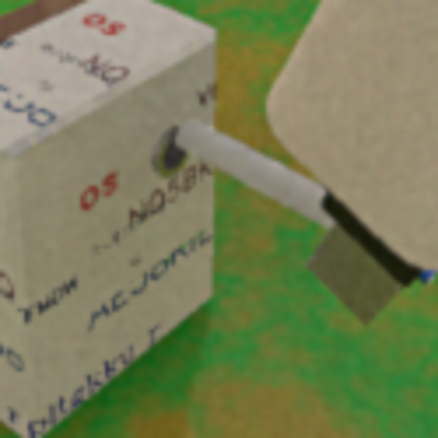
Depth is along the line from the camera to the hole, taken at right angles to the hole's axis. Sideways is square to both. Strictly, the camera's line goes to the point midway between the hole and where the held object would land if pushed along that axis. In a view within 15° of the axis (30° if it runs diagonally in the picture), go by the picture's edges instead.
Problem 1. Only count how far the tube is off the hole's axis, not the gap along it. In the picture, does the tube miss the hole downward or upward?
It misses upward in the picture.
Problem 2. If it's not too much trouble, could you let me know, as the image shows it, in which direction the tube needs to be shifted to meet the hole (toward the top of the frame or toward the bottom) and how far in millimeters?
Toward the bottom of the frame, 5 mm
